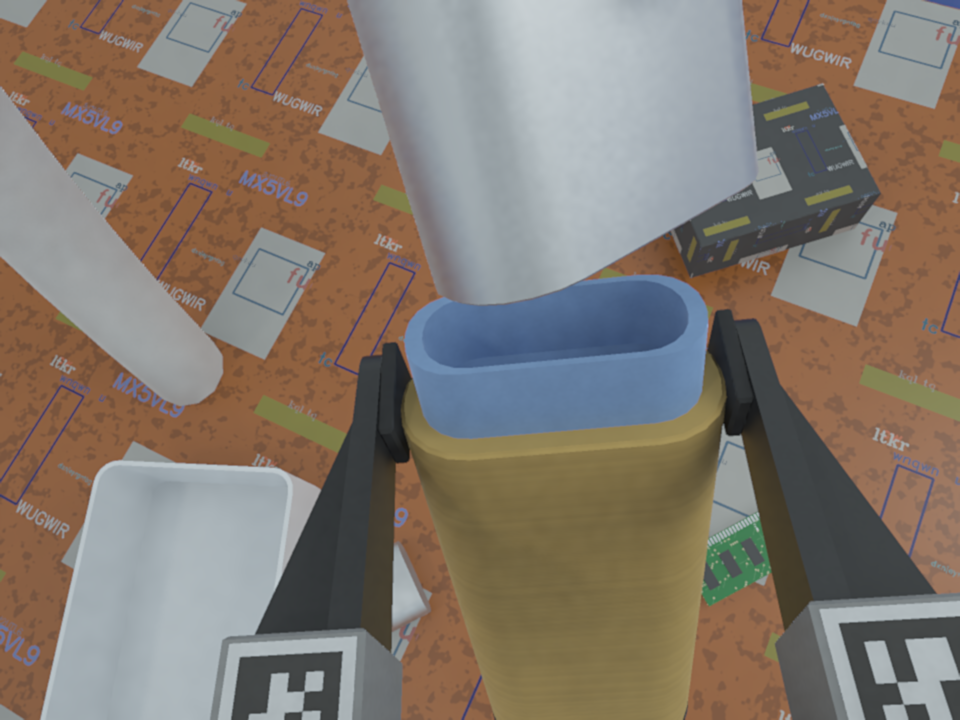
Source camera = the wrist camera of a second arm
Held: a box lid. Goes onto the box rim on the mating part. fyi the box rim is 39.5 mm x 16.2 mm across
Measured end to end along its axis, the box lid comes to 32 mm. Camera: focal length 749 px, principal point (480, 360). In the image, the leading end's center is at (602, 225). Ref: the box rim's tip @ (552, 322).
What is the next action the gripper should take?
Tilt the box lid's rear end 8.1 degrees to the right and 16.6 degrees nearer to the camera, pivoting on its leading end. Twist it 41.1 degrees clockwise, as seen from its rear end. Move the box lid 6.8 mm to the left and 1.8 mm further from the camera. Then push it straight on.
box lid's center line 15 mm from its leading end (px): (576, 91)
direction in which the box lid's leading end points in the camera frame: [0.26, 0.87, 0.43]
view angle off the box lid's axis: 72.4 degrees
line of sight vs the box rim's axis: 49.0 degrees
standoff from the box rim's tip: 15.6 mm
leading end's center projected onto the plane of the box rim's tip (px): (606, 327)
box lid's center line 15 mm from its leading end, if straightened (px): (599, 100)
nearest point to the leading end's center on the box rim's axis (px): (542, 222)
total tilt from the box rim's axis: 18.4 degrees
